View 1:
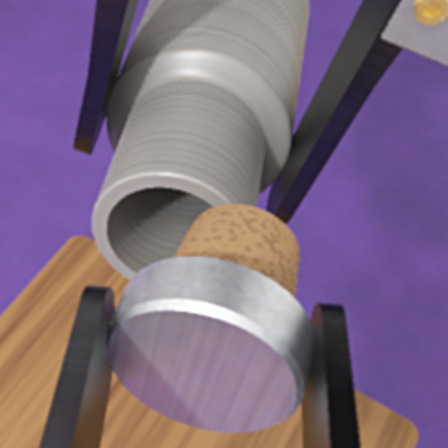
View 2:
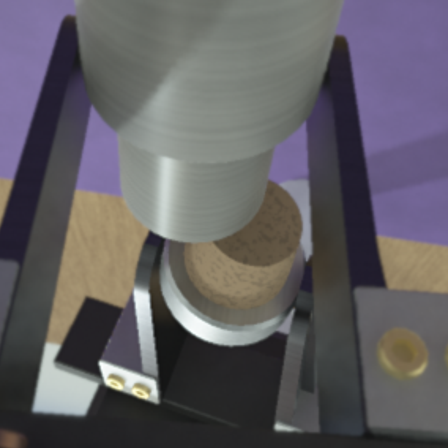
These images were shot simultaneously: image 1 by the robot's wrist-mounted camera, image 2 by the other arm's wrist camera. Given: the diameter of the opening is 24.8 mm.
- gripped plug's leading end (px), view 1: (243, 248)
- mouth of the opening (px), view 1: (169, 239)
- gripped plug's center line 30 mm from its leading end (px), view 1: (201, 373)
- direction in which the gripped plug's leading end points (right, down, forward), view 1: [0.27, -0.77, 0.58]
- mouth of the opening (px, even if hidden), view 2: (193, 178)
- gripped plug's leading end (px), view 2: (253, 218)
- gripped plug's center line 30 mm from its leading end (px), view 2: (228, 275)
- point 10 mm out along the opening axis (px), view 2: (191, 204)
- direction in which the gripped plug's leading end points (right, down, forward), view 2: [0.14, -0.59, -0.79]
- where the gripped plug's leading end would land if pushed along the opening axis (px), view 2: (255, 211)
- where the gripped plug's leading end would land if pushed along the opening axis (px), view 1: (245, 238)

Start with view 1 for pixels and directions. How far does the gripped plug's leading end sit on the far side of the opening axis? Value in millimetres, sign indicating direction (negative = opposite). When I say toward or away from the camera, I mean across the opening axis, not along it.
-5

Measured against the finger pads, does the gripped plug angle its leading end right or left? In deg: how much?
right, 11 degrees

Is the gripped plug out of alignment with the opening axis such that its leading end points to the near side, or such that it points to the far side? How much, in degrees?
near side, 3 degrees

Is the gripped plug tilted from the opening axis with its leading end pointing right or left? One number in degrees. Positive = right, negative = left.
6

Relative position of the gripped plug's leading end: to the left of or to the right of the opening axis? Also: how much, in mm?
right, 14 mm
